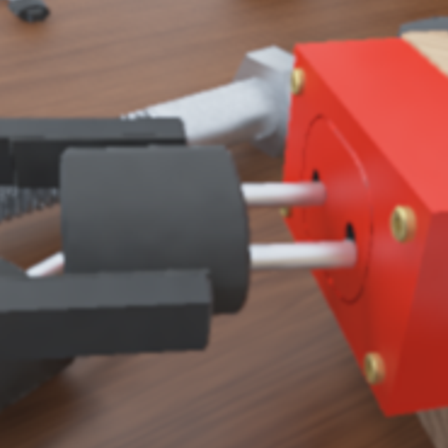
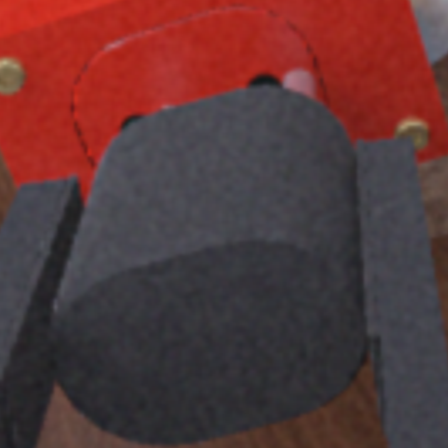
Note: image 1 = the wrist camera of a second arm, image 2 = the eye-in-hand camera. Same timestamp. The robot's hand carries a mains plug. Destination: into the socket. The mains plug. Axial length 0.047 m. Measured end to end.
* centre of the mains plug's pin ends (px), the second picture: (235, 99)
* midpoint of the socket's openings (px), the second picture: (201, 109)
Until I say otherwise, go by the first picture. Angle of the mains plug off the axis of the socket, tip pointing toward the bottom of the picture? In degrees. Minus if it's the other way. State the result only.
3
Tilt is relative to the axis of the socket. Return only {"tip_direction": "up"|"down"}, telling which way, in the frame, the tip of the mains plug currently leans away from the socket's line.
{"tip_direction": "down"}
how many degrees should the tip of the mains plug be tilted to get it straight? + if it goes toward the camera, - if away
-2°
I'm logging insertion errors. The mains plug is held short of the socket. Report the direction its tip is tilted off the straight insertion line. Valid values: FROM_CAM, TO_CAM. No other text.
TO_CAM
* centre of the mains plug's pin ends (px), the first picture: (338, 222)
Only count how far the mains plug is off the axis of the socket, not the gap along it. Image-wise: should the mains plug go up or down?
Up
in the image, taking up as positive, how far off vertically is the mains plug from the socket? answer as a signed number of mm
-3 mm
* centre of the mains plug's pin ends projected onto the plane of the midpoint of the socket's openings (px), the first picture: (342, 222)
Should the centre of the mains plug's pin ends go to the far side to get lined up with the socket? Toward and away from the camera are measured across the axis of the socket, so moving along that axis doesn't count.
yes
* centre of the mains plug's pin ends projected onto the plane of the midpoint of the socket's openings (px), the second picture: (235, 96)
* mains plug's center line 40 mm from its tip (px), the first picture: (109, 232)
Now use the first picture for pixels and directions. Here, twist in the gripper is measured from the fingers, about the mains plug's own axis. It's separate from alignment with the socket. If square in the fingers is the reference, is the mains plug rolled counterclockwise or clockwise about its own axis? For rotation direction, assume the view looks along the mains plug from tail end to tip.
counterclockwise
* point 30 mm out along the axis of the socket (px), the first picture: (169, 224)
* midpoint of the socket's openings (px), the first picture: (332, 208)
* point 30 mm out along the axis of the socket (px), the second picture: (195, 248)
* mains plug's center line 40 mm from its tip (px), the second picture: (215, 295)
